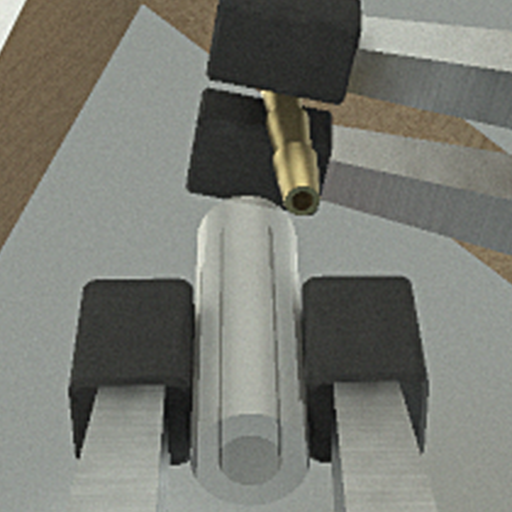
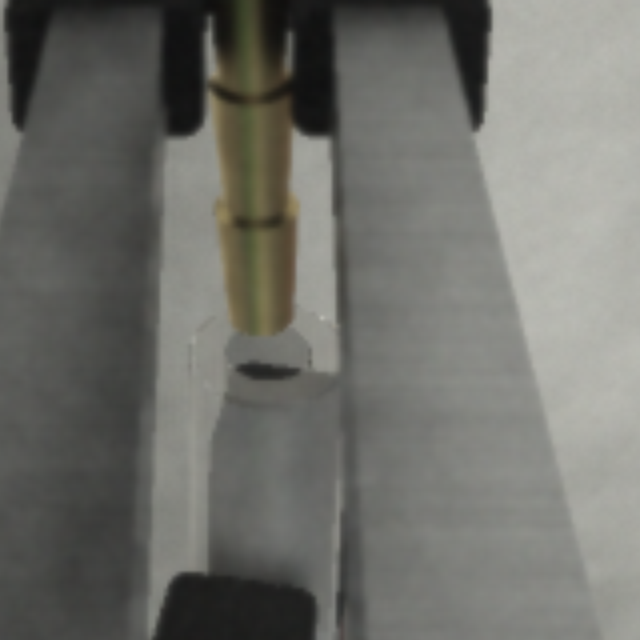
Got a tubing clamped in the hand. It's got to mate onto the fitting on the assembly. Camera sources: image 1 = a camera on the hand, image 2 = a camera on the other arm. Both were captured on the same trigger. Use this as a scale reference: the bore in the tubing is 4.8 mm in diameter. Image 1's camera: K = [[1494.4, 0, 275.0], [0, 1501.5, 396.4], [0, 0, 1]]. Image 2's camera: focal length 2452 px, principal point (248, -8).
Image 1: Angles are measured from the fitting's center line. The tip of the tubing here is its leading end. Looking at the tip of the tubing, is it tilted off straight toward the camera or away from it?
Away
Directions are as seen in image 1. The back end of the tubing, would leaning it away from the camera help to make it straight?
Yes
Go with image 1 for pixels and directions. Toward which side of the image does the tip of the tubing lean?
Right
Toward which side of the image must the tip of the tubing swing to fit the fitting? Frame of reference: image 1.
Left
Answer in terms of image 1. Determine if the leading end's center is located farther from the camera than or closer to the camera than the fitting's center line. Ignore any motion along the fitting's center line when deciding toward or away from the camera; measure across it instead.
Closer
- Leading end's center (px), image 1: (246, 237)
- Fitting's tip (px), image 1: (302, 201)
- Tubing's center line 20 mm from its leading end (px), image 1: (248, 368)
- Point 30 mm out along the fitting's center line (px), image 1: (342, 411)
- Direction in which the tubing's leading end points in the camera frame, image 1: [-0.02, -0.61, 0.79]
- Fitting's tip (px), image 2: (261, 316)
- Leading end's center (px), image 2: (268, 351)
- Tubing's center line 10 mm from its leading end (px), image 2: (265, 481)
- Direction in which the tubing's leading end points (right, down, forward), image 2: [0.01, -0.83, -0.55]
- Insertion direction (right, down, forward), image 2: [-0.04, -0.87, -0.48]
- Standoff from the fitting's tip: 6.8 mm
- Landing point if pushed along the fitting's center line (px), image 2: (264, 251)
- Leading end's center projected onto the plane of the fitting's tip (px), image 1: (241, 195)
